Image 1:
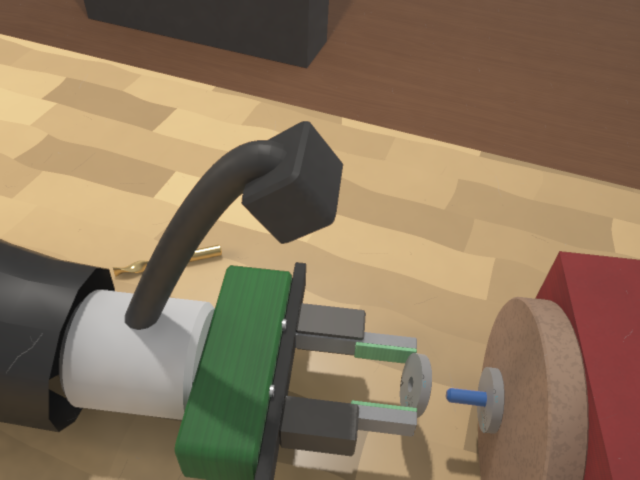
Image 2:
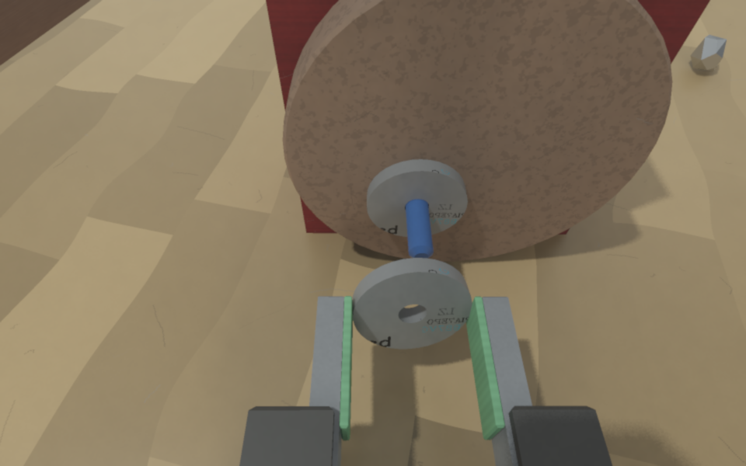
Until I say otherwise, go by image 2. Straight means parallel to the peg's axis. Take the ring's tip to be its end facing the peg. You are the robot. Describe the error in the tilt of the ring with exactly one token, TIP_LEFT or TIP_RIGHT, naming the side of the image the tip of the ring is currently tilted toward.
TIP_LEFT

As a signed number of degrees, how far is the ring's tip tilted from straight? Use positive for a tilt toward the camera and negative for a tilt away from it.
-11°

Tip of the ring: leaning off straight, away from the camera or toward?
Away

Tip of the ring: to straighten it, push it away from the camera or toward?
Toward

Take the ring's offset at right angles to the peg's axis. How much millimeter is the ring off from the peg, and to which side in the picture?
4 mm to the left
